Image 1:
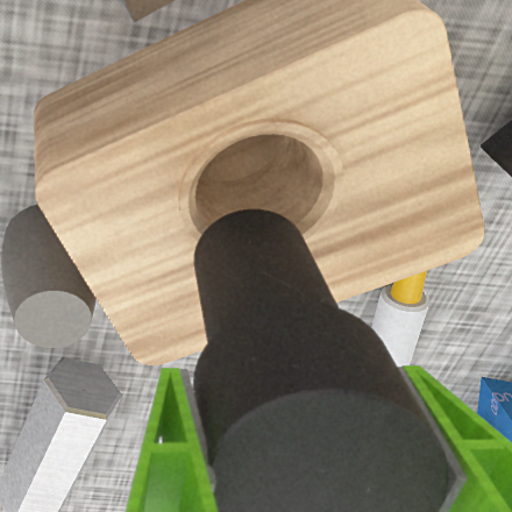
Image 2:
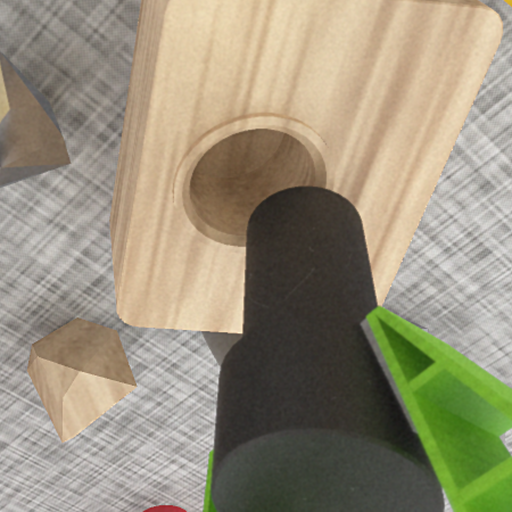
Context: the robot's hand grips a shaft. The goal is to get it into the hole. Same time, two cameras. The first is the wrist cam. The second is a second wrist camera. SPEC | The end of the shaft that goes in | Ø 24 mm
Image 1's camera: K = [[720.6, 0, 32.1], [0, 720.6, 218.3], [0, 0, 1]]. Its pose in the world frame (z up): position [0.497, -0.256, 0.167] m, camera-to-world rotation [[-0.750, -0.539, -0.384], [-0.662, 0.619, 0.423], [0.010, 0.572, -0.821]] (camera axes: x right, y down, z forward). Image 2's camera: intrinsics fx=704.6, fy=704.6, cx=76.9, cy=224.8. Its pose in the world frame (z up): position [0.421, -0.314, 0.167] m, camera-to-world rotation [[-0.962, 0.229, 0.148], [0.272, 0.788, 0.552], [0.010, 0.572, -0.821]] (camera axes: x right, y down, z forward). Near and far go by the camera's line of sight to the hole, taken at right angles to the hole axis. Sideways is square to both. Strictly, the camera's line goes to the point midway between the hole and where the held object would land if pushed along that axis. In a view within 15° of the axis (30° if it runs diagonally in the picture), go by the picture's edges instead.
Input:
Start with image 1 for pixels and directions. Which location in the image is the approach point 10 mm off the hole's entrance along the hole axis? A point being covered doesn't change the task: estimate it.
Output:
(274, 221)
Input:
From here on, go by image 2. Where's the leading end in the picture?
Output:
(303, 228)
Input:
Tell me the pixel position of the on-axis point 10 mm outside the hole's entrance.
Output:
(264, 215)
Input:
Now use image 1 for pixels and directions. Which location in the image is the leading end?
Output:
(248, 255)
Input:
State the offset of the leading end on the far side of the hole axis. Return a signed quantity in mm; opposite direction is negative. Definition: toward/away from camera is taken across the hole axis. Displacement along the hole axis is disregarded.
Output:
12.0
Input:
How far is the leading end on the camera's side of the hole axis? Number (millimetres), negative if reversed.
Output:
-12.0
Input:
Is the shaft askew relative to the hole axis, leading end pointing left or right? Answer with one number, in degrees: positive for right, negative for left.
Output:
2
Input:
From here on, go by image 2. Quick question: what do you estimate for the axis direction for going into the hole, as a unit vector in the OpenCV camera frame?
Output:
[-0.01, -0.57, 0.82]
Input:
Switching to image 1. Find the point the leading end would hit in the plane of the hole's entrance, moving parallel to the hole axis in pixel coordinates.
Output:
(245, 248)
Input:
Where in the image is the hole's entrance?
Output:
(260, 194)
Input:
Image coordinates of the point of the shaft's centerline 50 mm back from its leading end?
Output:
(295, 399)
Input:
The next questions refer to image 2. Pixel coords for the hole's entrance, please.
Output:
(253, 189)
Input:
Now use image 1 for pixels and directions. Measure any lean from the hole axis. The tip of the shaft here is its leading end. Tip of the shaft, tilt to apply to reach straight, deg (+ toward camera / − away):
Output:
13°
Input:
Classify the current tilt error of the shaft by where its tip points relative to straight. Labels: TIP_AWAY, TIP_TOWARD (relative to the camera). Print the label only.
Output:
TIP_AWAY
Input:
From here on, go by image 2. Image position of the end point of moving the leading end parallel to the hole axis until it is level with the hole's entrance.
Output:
(300, 221)
